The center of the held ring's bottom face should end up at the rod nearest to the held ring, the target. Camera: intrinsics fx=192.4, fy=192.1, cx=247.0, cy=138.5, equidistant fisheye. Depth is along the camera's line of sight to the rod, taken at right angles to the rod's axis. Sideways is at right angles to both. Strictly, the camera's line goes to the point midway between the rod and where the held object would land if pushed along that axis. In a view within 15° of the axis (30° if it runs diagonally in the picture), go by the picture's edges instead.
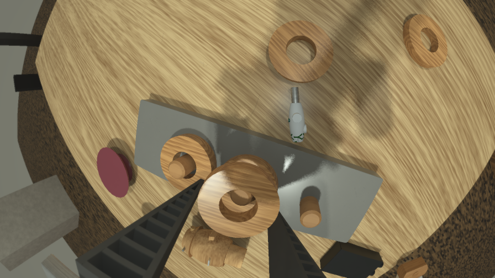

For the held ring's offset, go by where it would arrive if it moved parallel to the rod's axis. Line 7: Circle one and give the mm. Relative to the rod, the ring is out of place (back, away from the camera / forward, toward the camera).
Forward, toward the camera, 5.3 mm

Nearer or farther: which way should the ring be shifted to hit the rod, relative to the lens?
Farther

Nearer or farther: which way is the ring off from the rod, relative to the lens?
Nearer

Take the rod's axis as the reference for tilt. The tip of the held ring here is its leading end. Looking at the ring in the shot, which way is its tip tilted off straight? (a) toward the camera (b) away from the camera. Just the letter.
b

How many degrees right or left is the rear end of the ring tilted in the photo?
11° right.
